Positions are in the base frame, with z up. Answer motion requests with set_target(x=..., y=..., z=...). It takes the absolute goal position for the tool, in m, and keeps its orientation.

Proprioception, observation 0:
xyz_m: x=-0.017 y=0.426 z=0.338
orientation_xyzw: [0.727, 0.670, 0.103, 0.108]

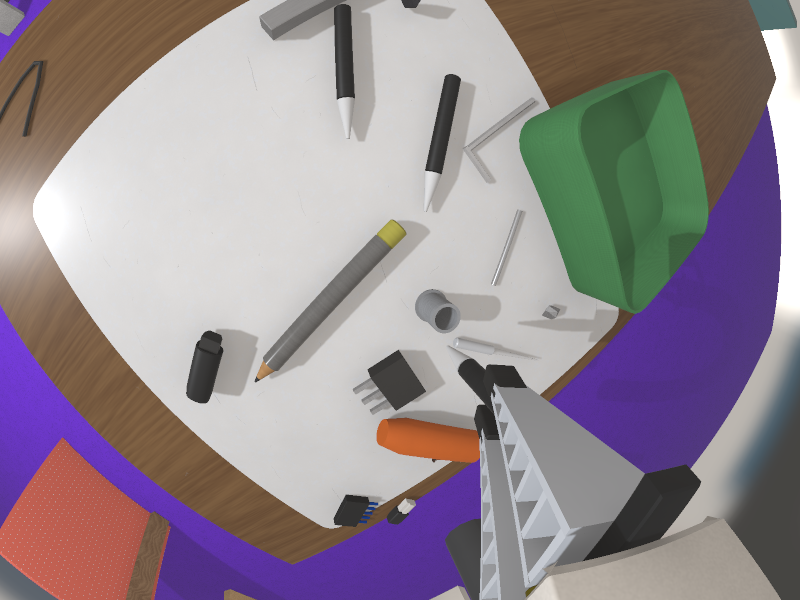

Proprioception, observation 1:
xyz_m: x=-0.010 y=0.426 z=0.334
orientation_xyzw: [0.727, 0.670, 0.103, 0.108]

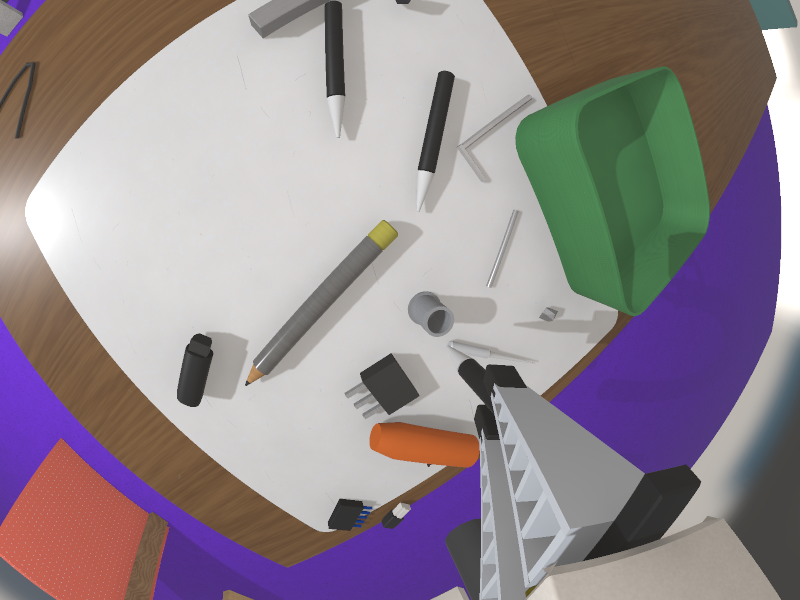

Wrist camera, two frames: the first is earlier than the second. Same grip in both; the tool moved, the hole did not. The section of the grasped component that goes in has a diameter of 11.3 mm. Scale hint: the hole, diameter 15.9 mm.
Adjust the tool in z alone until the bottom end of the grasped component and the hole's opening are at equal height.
set_target(x=-0.010, y=0.426, z=0.317)
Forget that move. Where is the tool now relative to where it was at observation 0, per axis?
x=0.007 y=0.000 z=-0.004
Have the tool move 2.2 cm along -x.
set_target(x=-0.032, y=0.426, z=0.334)
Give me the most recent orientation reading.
[0.727, 0.670, 0.103, 0.108]
